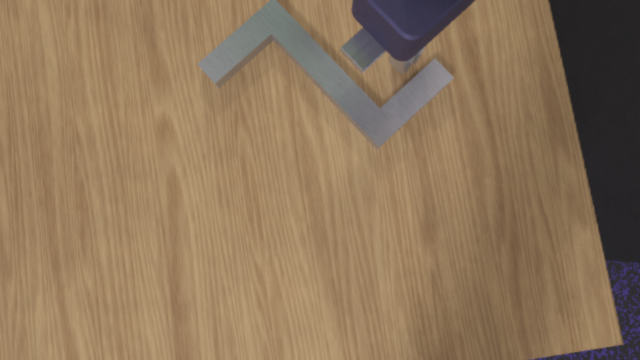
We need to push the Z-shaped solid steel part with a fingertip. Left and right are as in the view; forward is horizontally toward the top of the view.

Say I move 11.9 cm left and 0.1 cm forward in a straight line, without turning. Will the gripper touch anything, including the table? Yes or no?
Yes
